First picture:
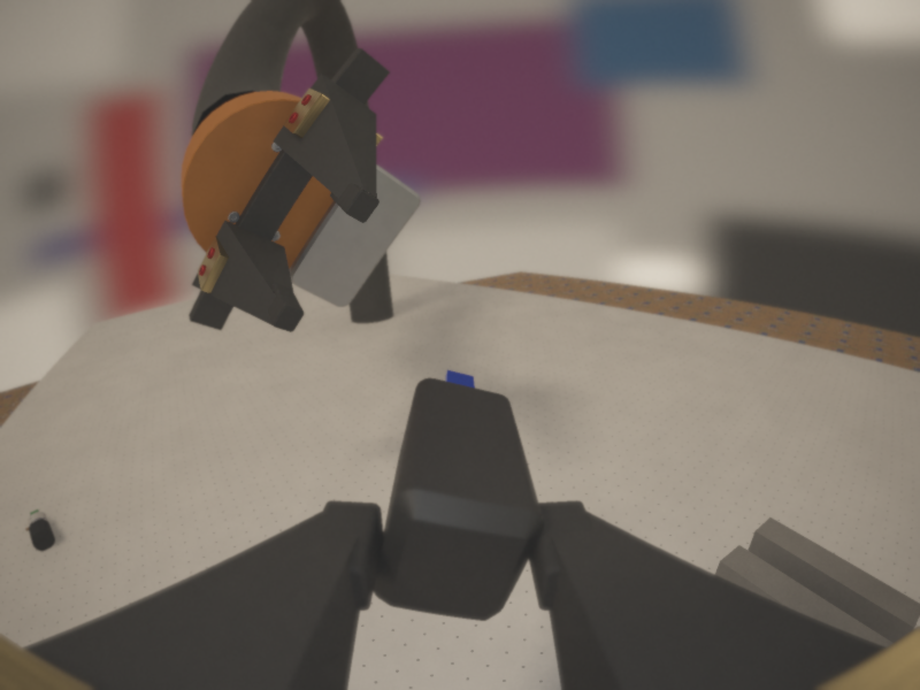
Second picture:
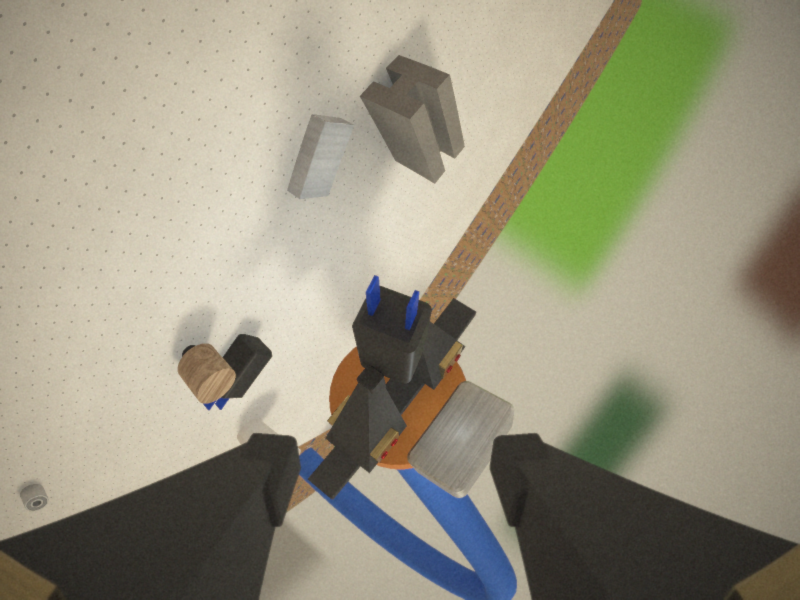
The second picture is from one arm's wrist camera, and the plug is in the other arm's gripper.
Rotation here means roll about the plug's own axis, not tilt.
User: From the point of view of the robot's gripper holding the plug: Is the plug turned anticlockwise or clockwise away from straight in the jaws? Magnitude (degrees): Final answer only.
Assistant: Clockwise, 14°
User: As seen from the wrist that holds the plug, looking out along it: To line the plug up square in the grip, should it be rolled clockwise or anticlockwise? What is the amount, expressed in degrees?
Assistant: Anticlockwise, 14°
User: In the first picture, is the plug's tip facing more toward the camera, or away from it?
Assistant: Away
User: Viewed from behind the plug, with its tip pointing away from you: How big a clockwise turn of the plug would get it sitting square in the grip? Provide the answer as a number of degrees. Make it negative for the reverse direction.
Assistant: -14
